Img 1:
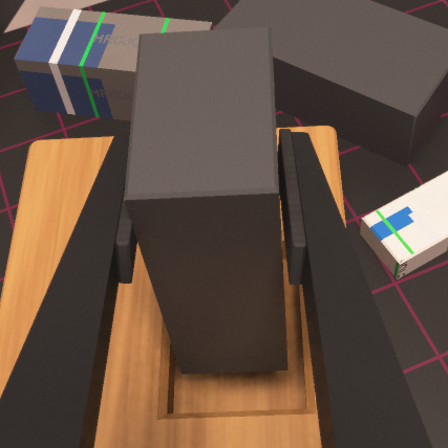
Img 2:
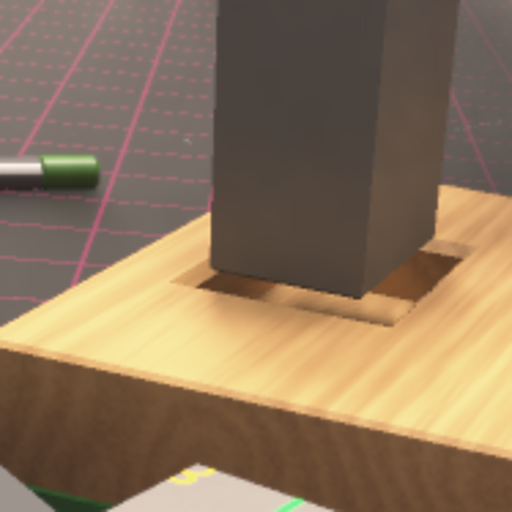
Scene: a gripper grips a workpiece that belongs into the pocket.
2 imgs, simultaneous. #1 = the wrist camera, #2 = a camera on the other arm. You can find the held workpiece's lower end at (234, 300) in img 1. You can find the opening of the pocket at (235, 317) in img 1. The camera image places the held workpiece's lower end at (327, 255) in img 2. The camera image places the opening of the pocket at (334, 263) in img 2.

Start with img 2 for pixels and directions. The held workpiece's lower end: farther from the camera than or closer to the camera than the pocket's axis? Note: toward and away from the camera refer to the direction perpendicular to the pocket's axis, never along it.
Closer

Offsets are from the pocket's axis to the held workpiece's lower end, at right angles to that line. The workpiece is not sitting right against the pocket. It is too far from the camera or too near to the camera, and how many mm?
Too near to the camera, by 4 mm.

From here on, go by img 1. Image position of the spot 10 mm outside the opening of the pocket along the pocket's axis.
(232, 299)

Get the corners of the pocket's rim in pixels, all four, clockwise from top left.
(173, 242), (296, 236), (306, 405), (165, 410)

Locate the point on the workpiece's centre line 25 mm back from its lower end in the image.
(226, 249)

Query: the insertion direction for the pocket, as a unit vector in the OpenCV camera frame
[0.06, 0.59, 0.81]

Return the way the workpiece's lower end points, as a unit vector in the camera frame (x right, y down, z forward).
[0.06, 0.59, 0.81]

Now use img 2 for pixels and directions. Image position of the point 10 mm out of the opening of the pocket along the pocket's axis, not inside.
(338, 204)

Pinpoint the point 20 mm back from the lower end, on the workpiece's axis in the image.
(336, 132)

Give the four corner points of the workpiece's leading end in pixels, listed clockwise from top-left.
(215, 271), (300, 216), (429, 241), (359, 299)

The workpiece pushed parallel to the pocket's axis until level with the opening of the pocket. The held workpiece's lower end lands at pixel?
(326, 269)

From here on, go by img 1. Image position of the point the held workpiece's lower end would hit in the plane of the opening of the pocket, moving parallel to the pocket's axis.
(235, 304)
